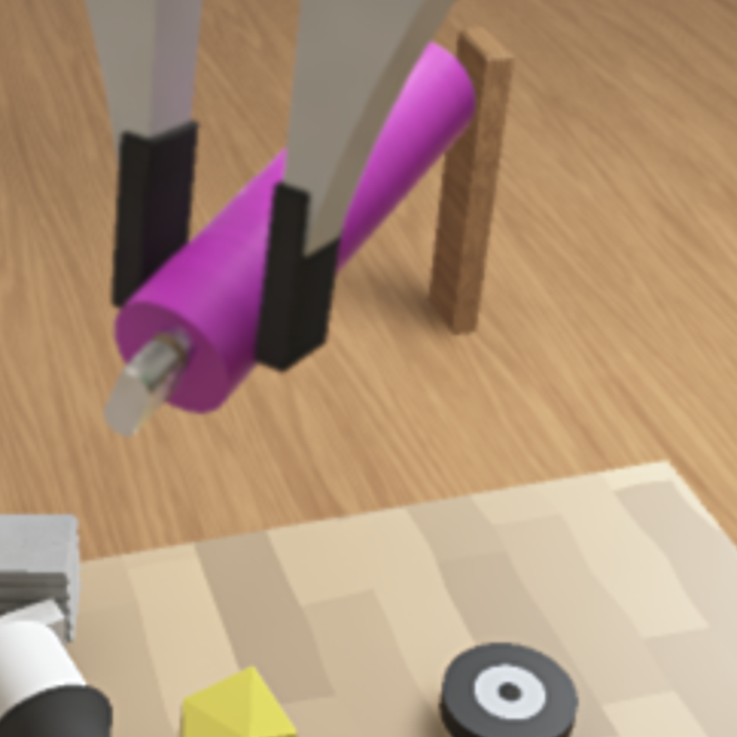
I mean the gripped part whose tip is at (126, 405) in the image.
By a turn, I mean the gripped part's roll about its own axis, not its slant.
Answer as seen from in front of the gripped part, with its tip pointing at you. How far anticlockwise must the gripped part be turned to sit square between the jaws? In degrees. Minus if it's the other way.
25

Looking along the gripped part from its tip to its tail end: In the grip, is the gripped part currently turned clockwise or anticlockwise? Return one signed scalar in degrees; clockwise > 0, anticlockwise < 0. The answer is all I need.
25

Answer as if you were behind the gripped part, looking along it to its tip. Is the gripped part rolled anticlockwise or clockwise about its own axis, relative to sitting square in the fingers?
Anticlockwise
